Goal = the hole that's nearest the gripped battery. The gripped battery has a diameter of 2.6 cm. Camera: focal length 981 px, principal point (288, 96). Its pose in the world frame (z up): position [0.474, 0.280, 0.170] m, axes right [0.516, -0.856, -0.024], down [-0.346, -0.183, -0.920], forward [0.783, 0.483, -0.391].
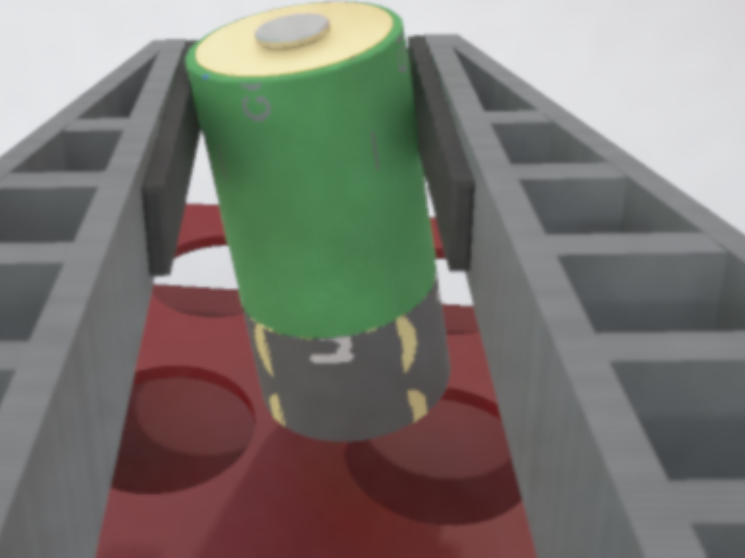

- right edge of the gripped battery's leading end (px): (450, 369)
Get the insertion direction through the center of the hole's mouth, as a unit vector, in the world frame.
[0.00, 0.00, -1.00]
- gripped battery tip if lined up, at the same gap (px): (442, 388)
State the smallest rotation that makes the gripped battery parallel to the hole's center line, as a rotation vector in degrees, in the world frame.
[8, 4, 0]
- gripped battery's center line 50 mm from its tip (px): (293, 35)
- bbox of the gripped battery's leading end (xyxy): [262, 318, 450, 443]
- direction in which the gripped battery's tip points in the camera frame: [0.17, 0.91, 0.38]
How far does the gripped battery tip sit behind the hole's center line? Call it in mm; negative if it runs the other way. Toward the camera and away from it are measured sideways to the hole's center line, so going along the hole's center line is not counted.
2
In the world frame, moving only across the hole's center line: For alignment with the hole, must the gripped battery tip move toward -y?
yes
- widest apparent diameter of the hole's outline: 195 px
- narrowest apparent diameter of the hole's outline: 137 px
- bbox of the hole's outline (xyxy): [343, 386, 537, 525]
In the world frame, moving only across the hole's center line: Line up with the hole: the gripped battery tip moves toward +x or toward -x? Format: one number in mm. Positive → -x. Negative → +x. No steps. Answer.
-3
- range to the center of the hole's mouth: 14.6 cm
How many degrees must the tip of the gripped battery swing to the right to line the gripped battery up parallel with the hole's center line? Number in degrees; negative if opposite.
-9
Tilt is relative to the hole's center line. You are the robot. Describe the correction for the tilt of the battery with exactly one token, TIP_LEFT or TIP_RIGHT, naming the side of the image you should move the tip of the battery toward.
TIP_LEFT
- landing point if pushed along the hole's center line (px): (355, 436)
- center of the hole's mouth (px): (439, 449)
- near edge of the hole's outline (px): (441, 525)
